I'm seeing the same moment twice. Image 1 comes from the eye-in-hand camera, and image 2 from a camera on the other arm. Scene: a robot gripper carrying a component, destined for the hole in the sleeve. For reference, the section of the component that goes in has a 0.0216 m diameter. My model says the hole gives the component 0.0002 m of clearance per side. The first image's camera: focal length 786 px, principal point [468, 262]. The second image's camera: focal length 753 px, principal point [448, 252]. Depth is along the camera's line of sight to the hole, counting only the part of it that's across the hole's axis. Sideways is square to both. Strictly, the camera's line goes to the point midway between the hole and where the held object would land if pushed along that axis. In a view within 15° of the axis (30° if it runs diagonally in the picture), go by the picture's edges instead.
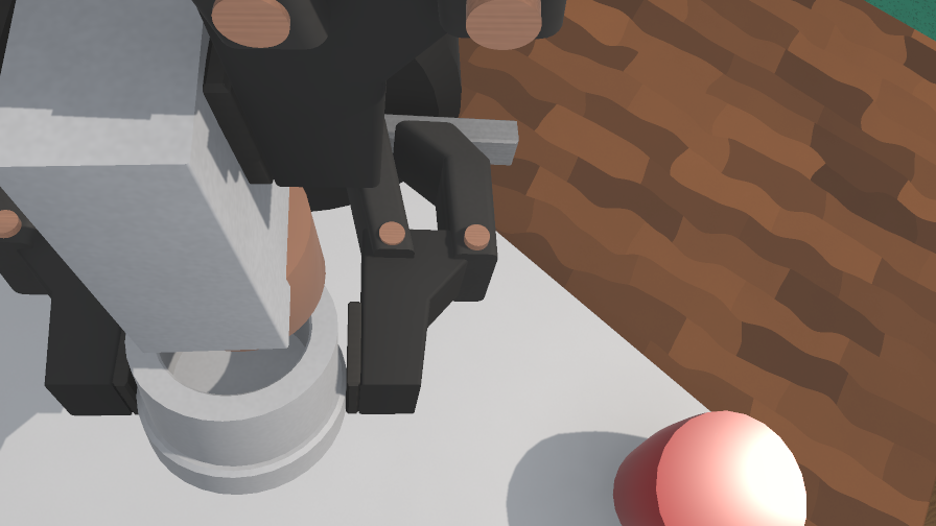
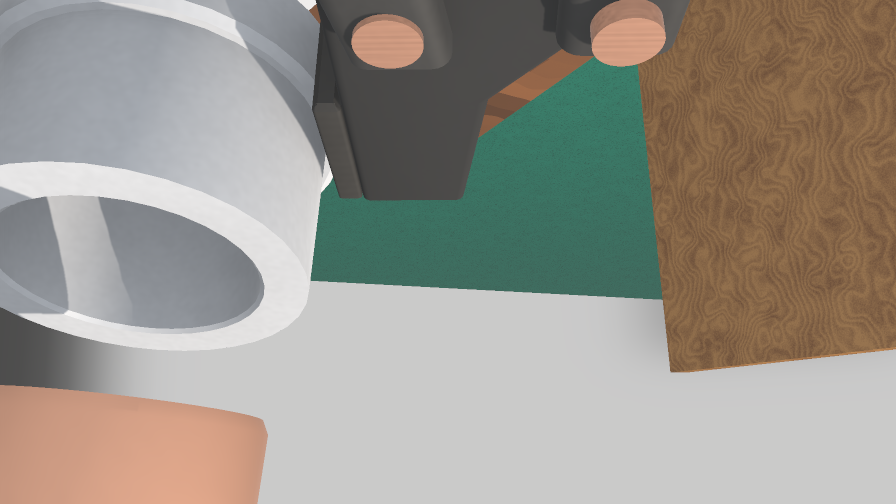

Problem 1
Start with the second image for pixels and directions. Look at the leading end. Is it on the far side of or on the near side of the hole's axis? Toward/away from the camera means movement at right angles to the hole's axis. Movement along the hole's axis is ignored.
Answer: Near side

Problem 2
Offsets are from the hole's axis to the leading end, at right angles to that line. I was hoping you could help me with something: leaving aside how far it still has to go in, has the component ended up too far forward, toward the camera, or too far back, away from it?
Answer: forward

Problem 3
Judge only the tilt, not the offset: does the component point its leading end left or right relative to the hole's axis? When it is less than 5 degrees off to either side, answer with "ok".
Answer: ok

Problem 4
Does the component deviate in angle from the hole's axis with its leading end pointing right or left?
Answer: Left

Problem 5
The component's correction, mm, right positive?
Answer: -2.4 mm

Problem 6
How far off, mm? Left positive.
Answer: -2.4 mm

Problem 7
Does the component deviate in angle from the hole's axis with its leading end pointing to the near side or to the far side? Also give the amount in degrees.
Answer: Near side, 15.3 degrees

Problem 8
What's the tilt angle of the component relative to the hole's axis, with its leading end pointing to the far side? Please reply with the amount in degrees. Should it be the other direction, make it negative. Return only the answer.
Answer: -15.3
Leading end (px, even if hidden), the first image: [247, 278]
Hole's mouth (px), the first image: [234, 327]
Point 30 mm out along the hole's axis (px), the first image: [208, 191]
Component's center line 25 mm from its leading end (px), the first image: [201, 194]
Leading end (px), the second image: [127, 406]
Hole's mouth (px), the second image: [128, 275]
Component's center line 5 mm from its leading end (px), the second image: [112, 474]
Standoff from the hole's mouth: 0.0119 m
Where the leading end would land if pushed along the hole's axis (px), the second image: [160, 272]
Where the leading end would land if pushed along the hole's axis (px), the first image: [254, 325]

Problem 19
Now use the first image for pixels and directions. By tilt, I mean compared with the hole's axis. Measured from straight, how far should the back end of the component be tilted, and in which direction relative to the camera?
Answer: 13.2°, away from the camera

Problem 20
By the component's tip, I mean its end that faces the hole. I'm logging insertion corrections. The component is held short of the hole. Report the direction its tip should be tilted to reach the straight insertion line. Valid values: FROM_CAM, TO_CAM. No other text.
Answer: TO_CAM

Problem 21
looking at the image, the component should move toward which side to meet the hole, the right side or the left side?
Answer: the left side

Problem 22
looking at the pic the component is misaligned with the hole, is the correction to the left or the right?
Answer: to the left
